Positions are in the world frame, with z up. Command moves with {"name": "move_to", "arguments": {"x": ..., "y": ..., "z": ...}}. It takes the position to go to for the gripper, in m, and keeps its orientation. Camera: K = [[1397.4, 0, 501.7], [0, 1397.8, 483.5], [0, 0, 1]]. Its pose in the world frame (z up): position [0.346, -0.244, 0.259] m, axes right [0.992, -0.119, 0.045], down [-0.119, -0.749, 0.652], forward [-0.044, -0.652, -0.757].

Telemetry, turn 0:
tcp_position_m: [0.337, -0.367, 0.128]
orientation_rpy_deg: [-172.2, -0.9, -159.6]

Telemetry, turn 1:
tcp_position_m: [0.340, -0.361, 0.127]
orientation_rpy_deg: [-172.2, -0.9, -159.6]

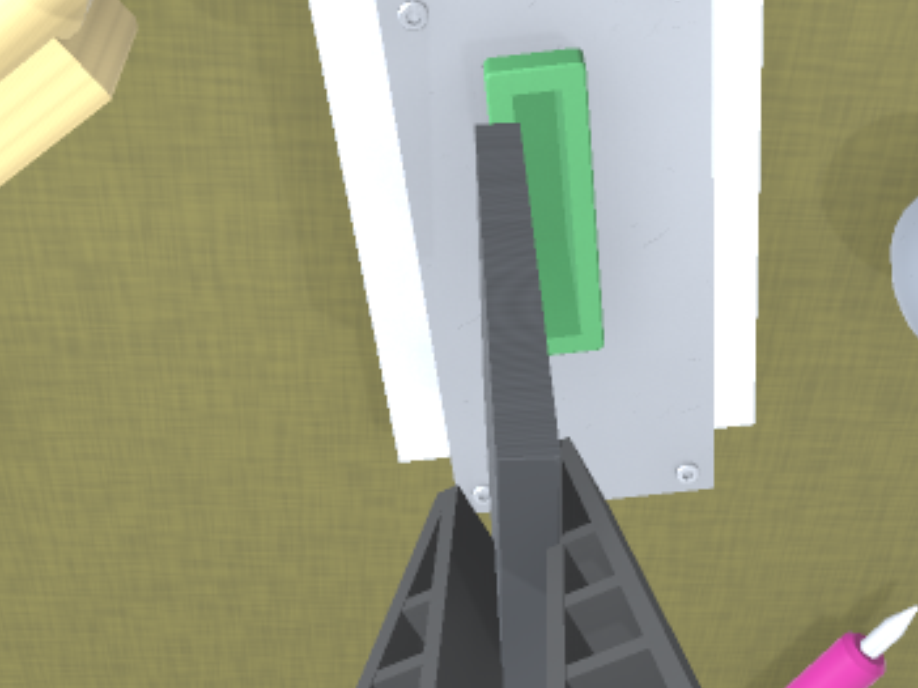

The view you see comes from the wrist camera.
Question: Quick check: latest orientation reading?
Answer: [-172.2, -0.9, -159.6]

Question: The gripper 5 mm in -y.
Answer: {"name": "move_to", "arguments": {"x": 0.340, "y": -0.366, "z": 0.127}}

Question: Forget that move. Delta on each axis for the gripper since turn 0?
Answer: [0.003, 0.006, -0.001]

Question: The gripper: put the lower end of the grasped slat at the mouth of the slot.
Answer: {"name": "move_to", "arguments": {"x": 0.348, "y": -0.364, "z": 0.112}}
